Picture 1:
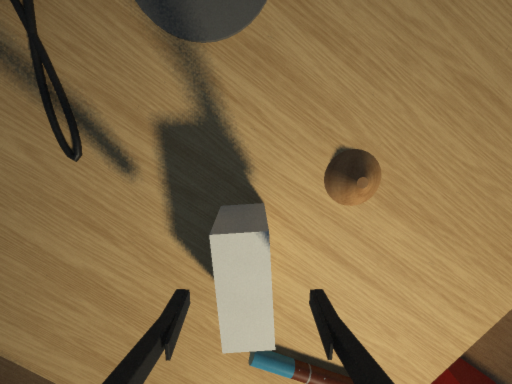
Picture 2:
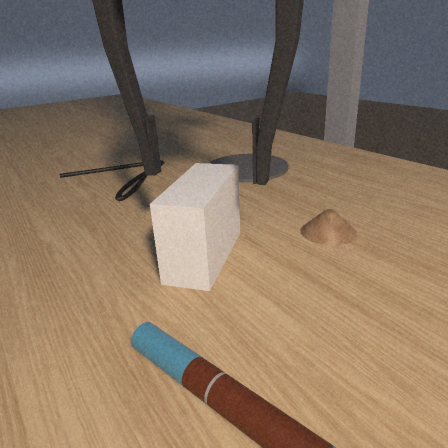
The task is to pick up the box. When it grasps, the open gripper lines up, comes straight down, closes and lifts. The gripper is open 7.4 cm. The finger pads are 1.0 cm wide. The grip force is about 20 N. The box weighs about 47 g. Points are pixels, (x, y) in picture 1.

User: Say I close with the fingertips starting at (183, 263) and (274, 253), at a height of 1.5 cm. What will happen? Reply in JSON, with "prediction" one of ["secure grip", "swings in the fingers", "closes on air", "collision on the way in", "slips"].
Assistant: {"prediction": "secure grip"}
